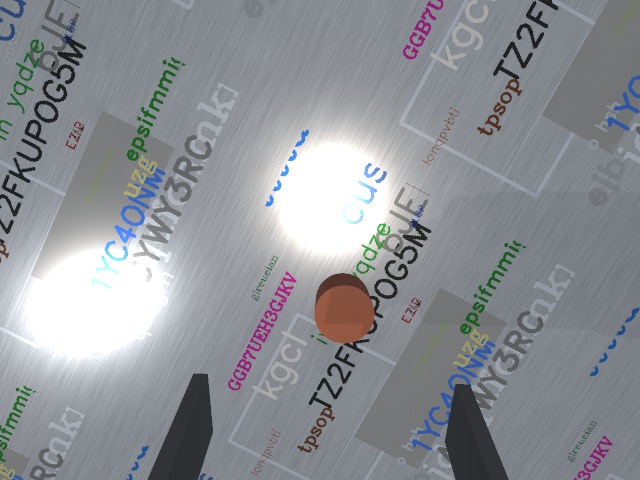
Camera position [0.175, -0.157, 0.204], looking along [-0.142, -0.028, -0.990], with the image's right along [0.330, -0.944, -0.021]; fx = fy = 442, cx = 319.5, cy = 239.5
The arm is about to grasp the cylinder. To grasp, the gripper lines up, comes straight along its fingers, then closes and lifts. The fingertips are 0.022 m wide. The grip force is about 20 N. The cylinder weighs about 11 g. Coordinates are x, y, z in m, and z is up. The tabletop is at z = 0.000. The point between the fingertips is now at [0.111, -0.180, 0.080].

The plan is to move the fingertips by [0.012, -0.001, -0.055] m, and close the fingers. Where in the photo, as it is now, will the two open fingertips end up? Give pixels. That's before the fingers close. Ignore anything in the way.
[257, 311] and [426, 318]

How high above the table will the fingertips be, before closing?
0.025 m

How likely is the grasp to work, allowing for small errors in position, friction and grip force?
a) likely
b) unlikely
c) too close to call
b

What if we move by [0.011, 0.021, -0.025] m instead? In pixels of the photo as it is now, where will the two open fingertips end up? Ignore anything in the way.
[182, 317] and [384, 325]

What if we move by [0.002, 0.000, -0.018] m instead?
[227, 369] and [436, 377]

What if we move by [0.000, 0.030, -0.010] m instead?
[131, 356] and [353, 365]

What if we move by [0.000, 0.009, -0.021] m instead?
[201, 362] and [407, 370]
